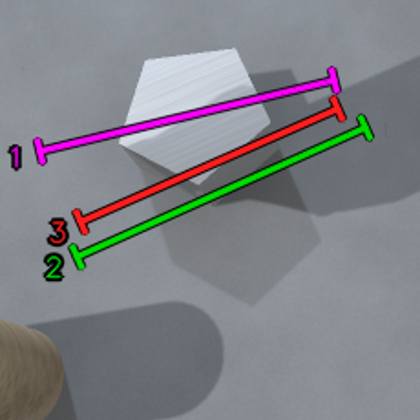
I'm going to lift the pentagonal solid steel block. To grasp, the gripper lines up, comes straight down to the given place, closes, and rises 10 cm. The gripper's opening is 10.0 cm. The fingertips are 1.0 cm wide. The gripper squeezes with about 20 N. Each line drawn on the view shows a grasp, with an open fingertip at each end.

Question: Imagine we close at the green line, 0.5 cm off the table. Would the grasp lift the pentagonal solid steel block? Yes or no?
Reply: No
